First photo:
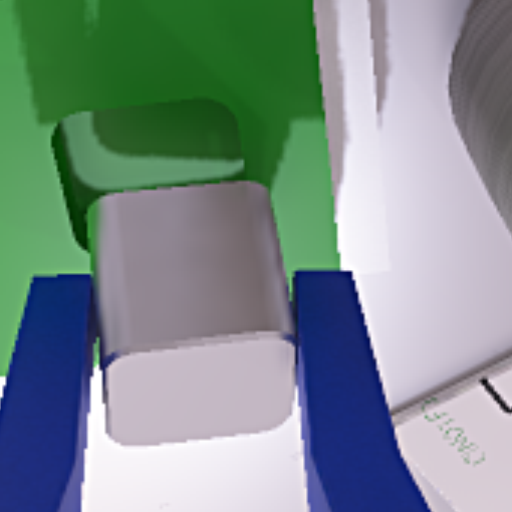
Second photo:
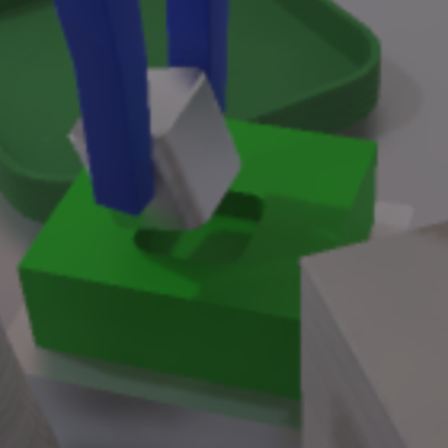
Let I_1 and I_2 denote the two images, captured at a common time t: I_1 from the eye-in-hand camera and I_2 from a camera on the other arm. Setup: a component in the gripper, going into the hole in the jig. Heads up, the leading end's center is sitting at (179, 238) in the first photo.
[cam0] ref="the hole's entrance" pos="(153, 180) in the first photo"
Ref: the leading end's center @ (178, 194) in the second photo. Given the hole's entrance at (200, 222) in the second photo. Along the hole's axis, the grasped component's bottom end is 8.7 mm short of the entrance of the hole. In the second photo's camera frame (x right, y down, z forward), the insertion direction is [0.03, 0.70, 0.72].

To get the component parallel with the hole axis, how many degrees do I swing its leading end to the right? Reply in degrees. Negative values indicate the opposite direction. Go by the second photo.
-16
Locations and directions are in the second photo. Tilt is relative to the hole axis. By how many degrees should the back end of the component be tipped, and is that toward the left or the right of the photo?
16°, toward the right.
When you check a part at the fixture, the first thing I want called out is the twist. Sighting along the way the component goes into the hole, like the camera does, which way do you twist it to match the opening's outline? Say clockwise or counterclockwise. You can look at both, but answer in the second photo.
counterclockwise
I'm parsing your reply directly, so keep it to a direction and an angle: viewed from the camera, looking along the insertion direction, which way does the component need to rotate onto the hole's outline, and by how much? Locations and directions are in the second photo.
counterclockwise 7°
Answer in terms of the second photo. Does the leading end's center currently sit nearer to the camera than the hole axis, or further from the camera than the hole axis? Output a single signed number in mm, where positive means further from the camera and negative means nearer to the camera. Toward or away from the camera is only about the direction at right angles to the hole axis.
-1.5
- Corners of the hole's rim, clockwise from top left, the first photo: (44, 116), (233, 93), (255, 240), (79, 261)
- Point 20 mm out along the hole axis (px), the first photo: (151, 285)
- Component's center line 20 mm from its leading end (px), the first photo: (199, 380)
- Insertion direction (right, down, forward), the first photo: [-0.07, -0.58, 0.81]
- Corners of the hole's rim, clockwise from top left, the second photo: (166, 180), (271, 197), (236, 268), (126, 248)
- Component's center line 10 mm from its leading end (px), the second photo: (159, 153)
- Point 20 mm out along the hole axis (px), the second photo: (192, 139)
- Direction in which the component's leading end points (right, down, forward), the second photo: [0.31, 0.67, 0.68]
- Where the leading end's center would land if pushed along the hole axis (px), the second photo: (182, 228)
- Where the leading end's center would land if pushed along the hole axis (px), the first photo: (179, 195)
